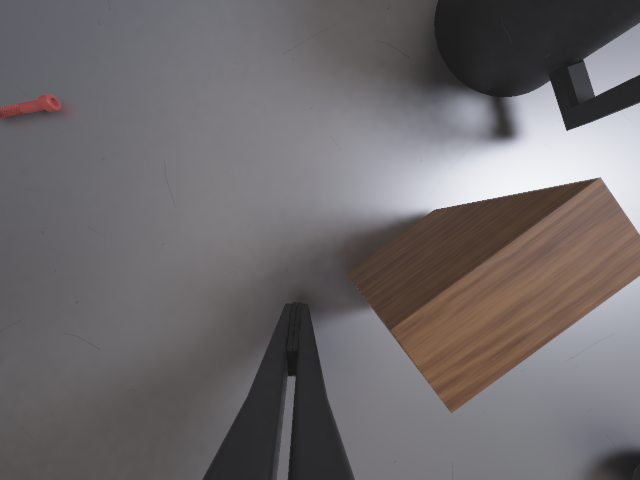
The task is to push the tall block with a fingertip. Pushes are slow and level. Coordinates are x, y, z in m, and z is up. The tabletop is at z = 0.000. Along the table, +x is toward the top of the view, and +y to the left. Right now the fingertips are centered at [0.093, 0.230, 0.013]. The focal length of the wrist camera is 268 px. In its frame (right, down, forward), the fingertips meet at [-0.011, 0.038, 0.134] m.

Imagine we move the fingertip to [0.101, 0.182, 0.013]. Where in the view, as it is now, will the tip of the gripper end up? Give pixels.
[393, 298]

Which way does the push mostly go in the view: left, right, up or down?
right

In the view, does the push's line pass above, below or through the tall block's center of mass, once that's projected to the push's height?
Below it

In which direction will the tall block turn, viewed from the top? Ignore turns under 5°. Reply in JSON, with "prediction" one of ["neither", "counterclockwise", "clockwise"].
{"prediction": "counterclockwise"}
